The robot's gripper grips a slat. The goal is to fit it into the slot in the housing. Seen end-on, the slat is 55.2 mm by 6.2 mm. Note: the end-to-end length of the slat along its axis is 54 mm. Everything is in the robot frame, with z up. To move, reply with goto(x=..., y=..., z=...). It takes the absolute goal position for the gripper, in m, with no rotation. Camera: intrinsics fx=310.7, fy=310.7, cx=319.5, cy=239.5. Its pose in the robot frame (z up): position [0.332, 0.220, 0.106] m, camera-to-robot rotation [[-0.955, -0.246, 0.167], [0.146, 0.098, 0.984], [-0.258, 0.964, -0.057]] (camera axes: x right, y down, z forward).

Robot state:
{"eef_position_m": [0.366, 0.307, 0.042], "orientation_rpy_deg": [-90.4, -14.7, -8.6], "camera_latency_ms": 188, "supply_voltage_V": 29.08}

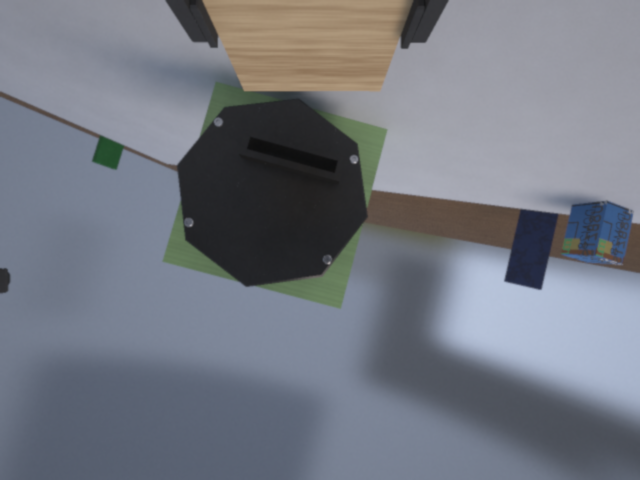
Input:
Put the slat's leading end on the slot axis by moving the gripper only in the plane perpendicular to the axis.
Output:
goto(x=0.376, y=0.305, z=0.051)
